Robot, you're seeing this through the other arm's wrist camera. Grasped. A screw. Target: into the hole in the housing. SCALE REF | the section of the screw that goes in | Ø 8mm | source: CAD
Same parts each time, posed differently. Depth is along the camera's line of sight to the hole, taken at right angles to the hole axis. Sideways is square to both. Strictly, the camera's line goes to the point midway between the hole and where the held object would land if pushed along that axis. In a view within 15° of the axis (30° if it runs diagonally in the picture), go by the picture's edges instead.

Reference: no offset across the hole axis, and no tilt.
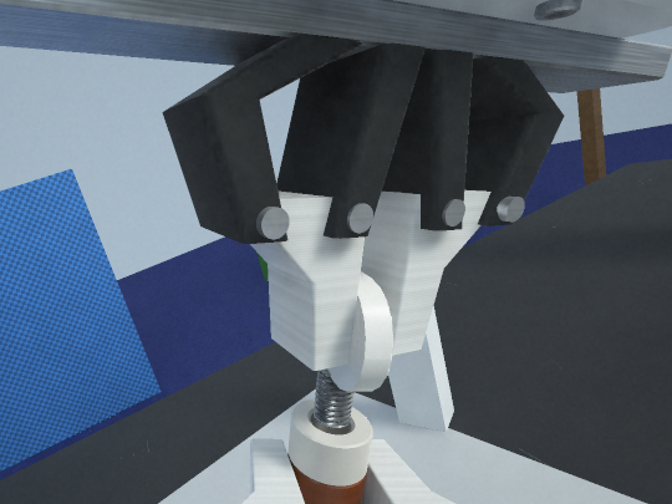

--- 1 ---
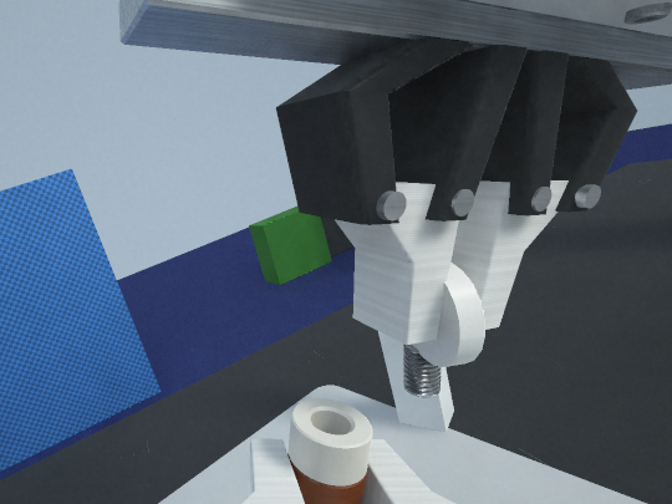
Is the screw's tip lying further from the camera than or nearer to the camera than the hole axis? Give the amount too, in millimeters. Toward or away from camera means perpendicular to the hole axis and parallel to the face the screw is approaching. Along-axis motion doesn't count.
20.1 mm further

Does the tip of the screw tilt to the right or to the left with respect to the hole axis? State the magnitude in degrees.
7° right

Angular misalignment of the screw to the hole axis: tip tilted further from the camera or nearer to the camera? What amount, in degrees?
9° further

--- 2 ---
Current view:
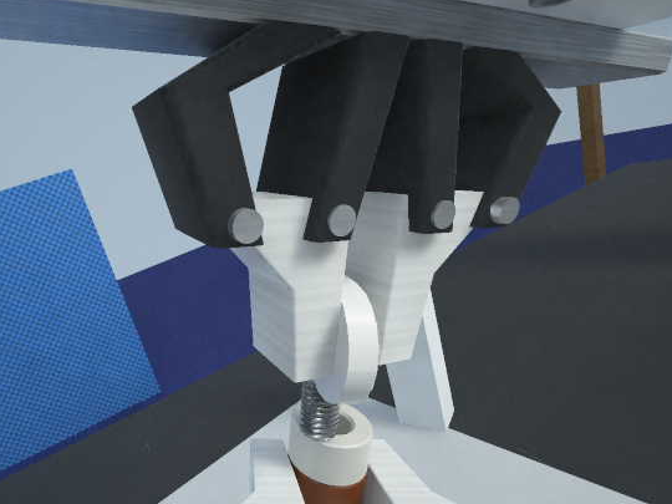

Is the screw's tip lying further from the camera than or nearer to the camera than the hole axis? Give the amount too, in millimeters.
5.6 mm nearer

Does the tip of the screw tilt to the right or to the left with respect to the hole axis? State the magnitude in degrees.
0°

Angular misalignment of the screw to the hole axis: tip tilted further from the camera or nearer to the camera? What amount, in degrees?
0°

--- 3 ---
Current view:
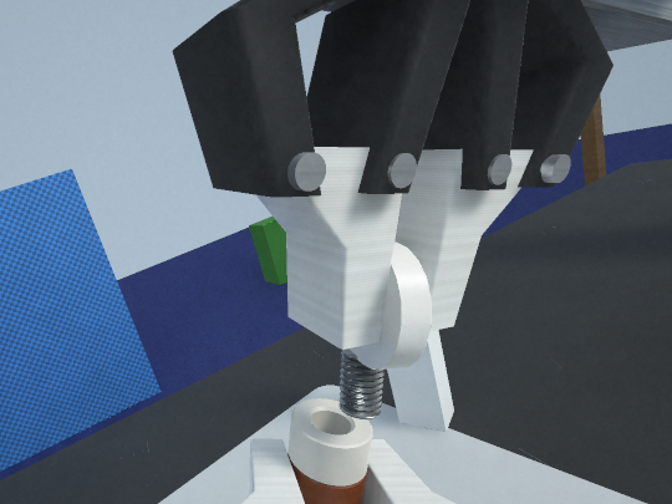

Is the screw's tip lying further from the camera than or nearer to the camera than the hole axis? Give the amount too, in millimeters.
5.3 mm nearer

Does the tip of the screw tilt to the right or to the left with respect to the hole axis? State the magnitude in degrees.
4° right

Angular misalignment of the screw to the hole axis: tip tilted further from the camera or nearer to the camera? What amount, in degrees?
4° nearer

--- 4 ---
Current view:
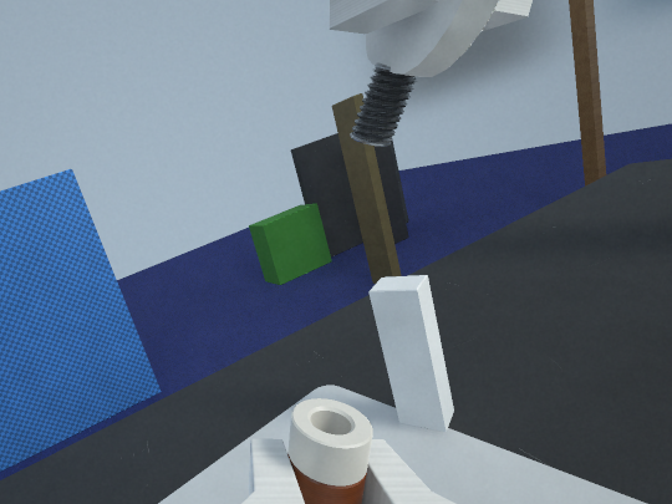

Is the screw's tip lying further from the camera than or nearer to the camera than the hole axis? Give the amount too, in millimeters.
6.6 mm further

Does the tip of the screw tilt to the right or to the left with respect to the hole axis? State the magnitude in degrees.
14° left

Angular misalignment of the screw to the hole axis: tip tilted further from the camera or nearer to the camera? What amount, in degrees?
16° further

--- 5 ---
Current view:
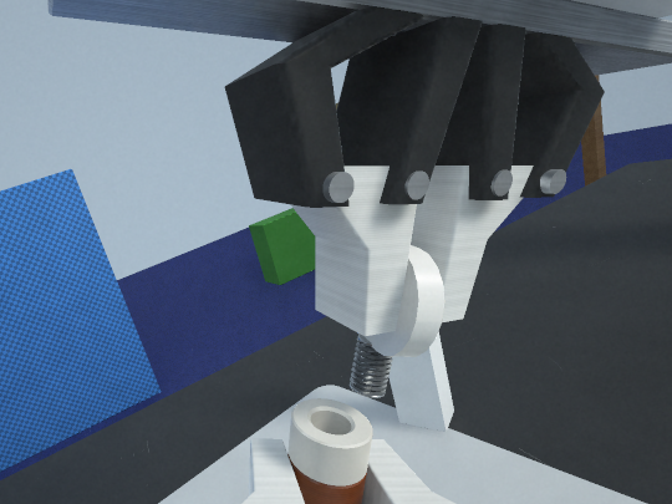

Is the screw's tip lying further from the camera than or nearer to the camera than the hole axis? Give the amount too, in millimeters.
7.8 mm further

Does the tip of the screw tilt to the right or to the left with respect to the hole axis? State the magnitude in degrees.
2° left

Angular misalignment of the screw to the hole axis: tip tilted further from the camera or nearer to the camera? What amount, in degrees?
2° nearer

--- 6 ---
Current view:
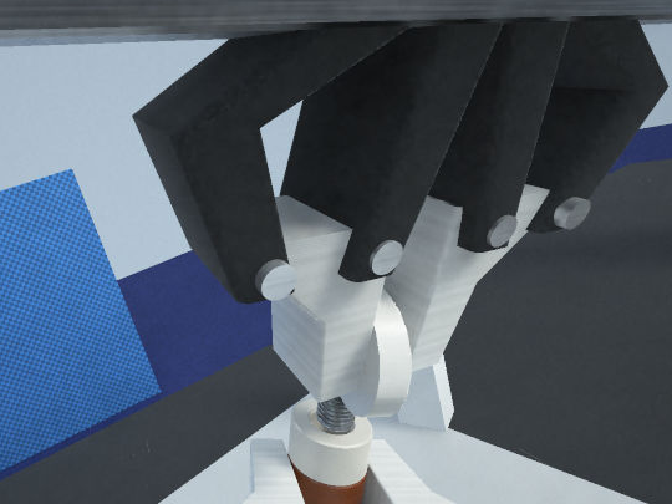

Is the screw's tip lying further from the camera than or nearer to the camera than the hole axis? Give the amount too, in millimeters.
2.7 mm nearer

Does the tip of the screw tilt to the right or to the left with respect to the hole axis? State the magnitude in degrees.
3° left

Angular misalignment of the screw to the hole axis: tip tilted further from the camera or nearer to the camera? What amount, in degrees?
13° further
